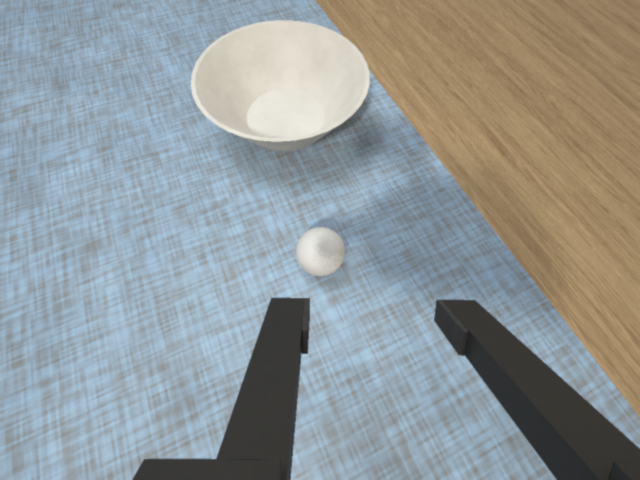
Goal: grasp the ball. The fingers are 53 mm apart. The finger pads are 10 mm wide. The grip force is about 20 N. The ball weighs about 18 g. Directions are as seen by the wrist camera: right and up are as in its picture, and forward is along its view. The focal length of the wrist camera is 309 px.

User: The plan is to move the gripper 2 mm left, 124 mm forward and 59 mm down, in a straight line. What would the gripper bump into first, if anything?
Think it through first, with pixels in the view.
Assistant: Path of the gripper's tip: (372, 309) to (344, 346)
Height above the table: 112 mm to -25 mm
After 109 mm, a finger hits the table at (310, 347).
Answer: The table
